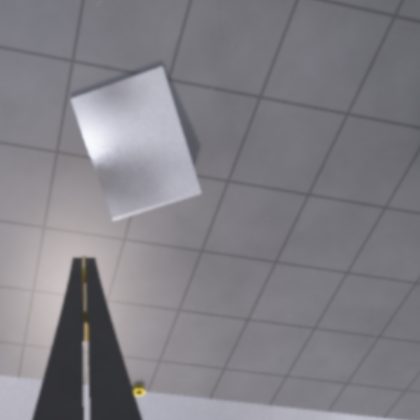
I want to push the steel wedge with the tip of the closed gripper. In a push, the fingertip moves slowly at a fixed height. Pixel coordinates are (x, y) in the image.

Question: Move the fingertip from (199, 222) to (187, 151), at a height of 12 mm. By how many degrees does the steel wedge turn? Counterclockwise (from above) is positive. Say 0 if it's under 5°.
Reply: 33
